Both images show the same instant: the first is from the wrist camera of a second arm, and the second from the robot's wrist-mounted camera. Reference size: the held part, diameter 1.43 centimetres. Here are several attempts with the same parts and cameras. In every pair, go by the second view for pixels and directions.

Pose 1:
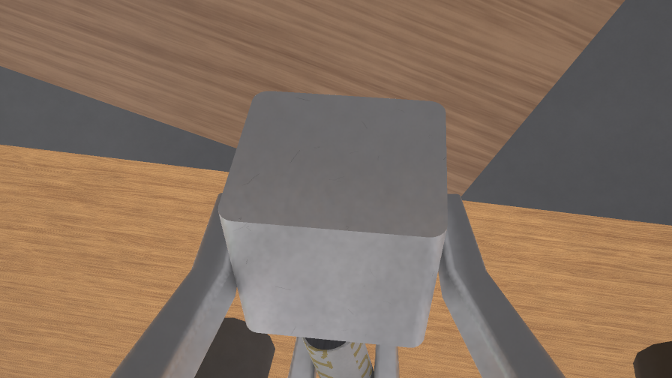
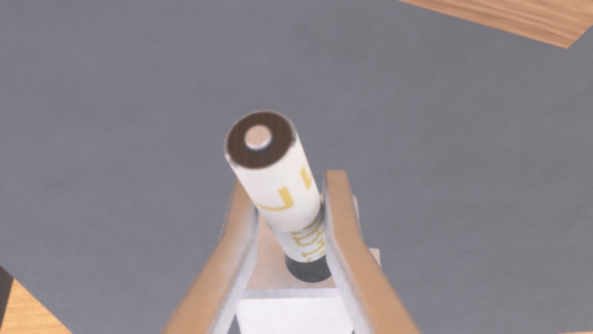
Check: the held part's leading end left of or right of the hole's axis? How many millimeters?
2 mm left
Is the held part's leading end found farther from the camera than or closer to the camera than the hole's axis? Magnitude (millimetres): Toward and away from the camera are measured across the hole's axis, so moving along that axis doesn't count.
0 mm
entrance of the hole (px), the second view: [311, 256]
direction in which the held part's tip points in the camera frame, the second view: [0.20, 0.49, 0.85]

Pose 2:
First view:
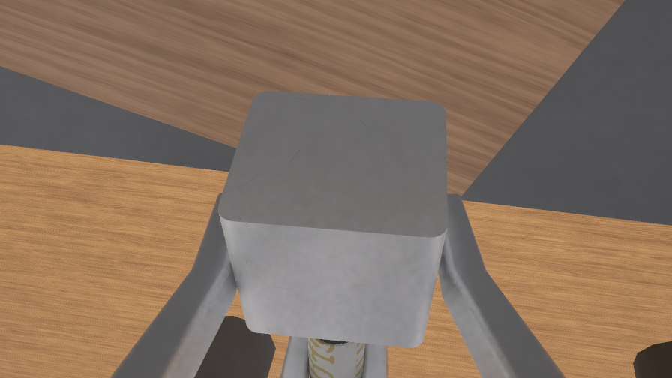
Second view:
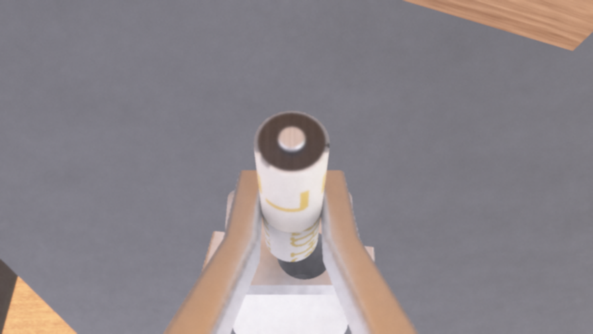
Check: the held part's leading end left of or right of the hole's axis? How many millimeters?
4 mm left
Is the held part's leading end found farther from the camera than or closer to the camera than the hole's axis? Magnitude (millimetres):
0 mm
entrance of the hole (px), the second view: [304, 253]
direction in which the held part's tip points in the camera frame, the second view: [-0.01, 0.48, 0.88]

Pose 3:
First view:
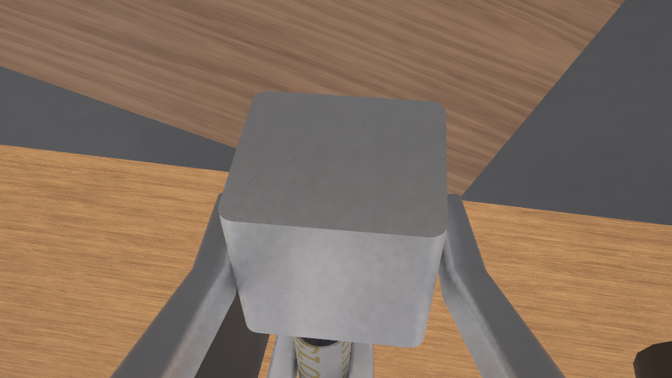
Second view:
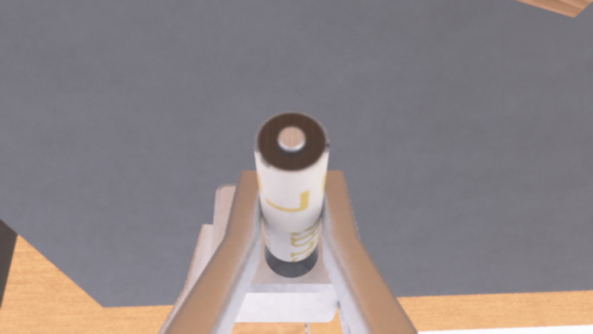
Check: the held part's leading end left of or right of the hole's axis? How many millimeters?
0 mm
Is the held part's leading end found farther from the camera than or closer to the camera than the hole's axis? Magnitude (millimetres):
0 mm
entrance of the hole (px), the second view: [291, 251]
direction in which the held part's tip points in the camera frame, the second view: [-0.01, 0.48, 0.88]

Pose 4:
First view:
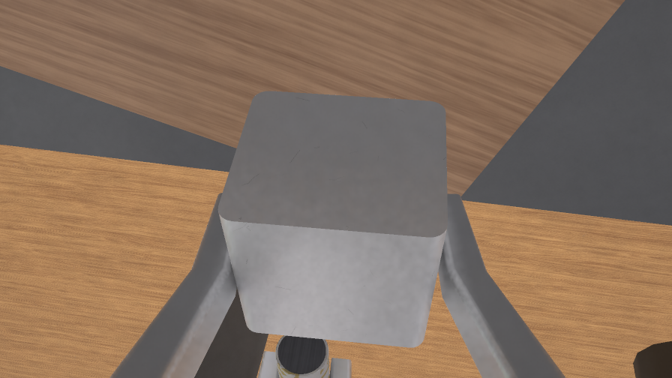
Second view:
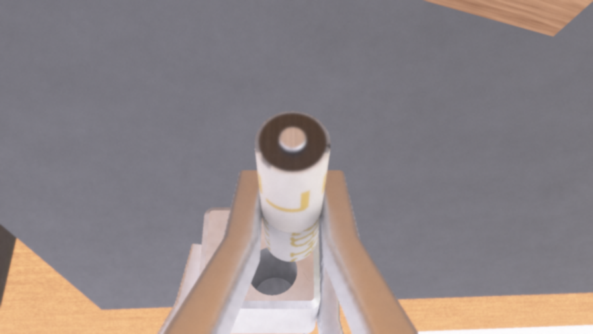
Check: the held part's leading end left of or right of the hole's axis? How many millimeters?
6 mm right
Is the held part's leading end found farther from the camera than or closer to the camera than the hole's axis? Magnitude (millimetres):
0 mm
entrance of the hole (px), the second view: [272, 270]
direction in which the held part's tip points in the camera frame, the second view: [-0.01, 0.48, 0.88]

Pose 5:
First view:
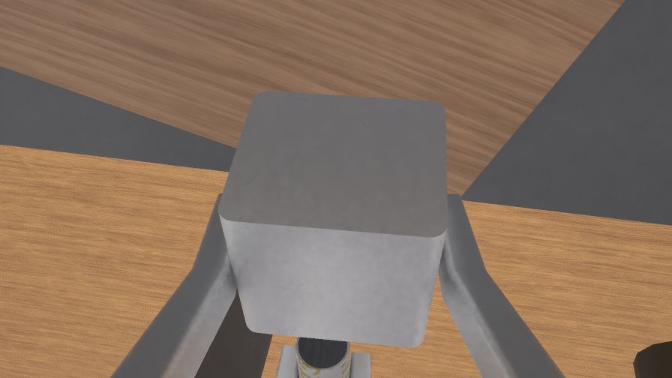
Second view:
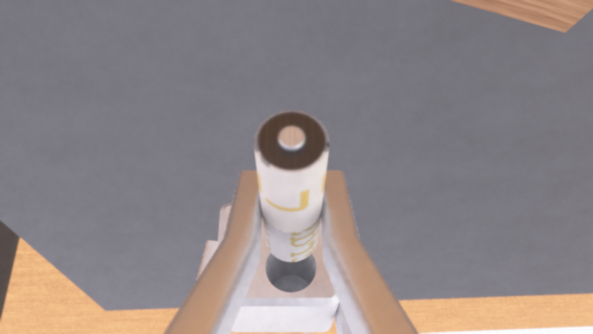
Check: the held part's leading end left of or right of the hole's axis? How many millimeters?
0 mm
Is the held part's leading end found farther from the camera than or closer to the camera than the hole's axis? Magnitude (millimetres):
1 mm farther
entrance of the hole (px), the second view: [290, 267]
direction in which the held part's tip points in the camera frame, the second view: [-0.01, 0.49, 0.87]

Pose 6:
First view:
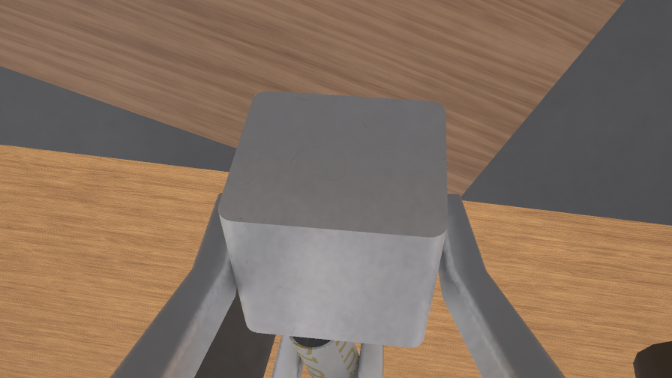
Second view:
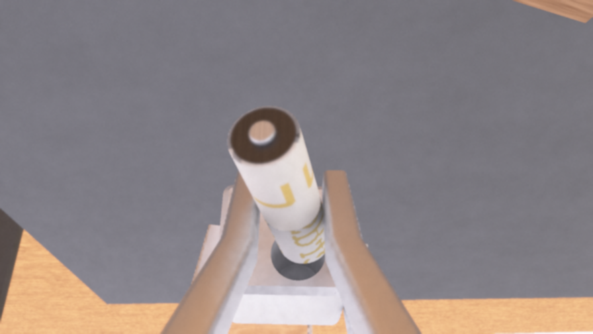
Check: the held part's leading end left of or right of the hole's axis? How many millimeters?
2 mm right
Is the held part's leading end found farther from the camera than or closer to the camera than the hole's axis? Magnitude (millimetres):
0 mm
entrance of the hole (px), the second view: [298, 253]
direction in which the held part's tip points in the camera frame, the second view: [0.17, 0.51, 0.84]
